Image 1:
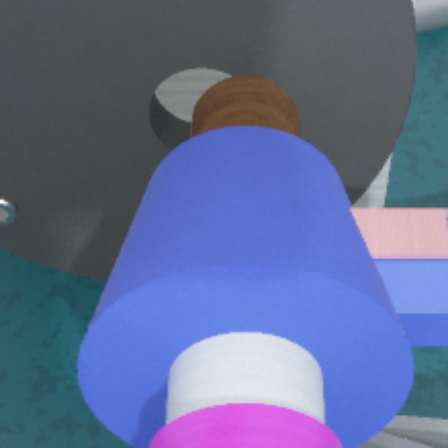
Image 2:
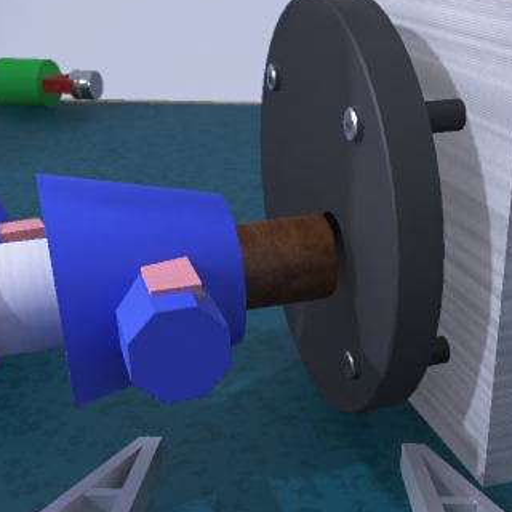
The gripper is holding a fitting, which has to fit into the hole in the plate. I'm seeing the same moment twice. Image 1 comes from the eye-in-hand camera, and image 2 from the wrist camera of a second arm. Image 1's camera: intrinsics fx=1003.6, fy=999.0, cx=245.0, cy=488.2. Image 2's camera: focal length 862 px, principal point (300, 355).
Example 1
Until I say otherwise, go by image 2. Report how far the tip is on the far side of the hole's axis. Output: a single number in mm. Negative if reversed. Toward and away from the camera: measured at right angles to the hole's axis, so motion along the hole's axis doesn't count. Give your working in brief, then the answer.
Image 2: tip at (324, 256), hole at (331, 253)
Image 1: tip at (245, 119), hole at (203, 116)
Let g be the gap along the axis, d the offset away from image 2's camera, and s the offset downward in image 2
s ≈ 0.3 mm
In image 2 it looks 1.3 mm out along the axis: 0.95 g + 0.31 d = 1.3
In image 1 it looks 5.7 mm across the axis (right is positive): -0.9 d + 0.44 s = 5.7
Solving: g = 3.4 mm, d = -6.2 mm
=> -6.2
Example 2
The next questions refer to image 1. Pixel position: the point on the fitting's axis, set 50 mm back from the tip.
(245, 421)
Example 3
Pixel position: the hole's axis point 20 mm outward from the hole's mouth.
(199, 218)
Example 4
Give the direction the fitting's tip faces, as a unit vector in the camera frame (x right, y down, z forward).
[0.00, -0.85, 0.53]
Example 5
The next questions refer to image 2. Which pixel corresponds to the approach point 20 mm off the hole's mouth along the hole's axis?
(222, 267)
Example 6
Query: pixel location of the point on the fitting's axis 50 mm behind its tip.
(21, 297)
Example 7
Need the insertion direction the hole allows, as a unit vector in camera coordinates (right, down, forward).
[0.95, -0.16, 0.26]
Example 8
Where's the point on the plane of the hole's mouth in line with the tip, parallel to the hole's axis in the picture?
(343, 253)
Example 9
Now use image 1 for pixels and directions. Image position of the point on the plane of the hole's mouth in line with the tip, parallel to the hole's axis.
(245, 103)
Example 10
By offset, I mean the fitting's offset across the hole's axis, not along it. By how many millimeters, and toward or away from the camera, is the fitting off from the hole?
2.2 mm toward the camera.
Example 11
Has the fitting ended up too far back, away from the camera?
No
